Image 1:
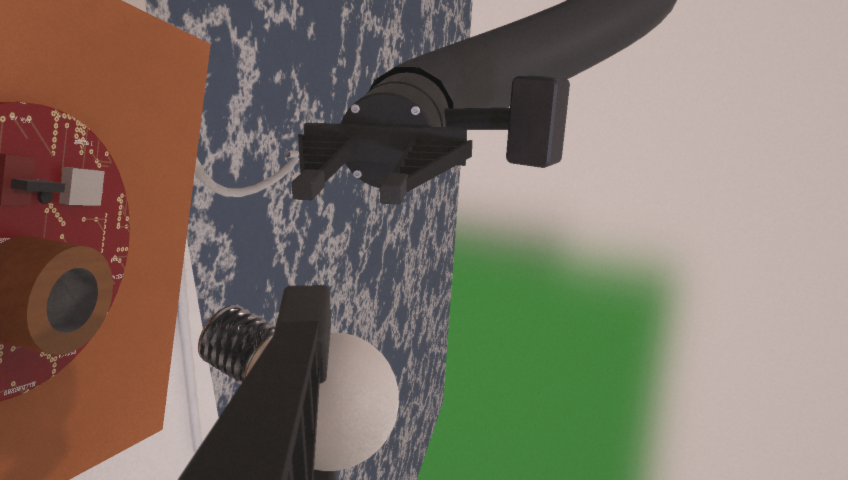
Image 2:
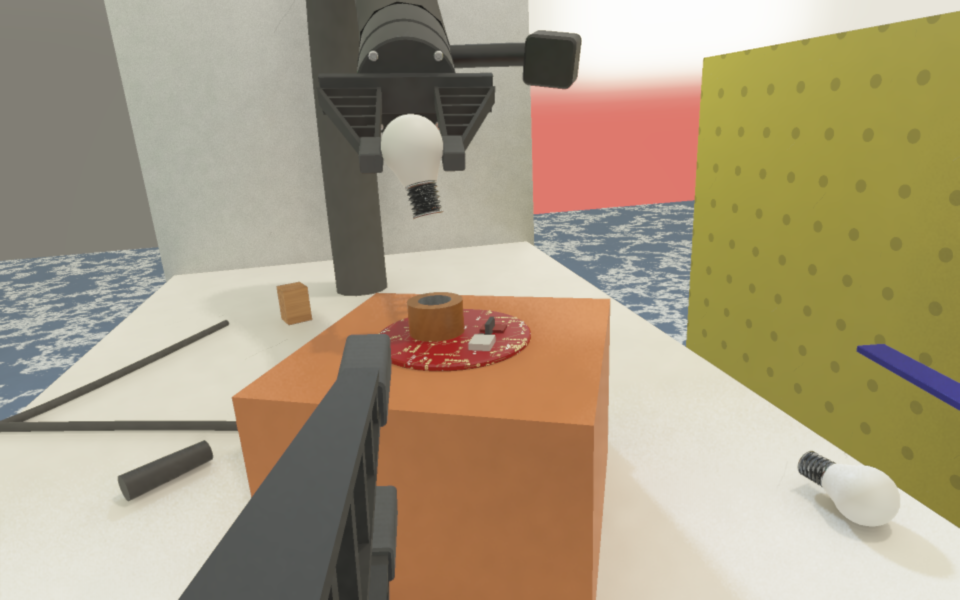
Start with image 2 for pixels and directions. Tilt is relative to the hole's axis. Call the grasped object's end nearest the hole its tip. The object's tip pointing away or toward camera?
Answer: toward

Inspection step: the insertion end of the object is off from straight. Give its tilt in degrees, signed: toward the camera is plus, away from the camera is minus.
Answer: 15.2°

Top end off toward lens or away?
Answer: away

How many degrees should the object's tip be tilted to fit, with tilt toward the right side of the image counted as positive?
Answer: -8.7°

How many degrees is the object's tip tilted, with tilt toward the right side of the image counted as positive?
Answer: 8.7°

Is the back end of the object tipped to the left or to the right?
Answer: left
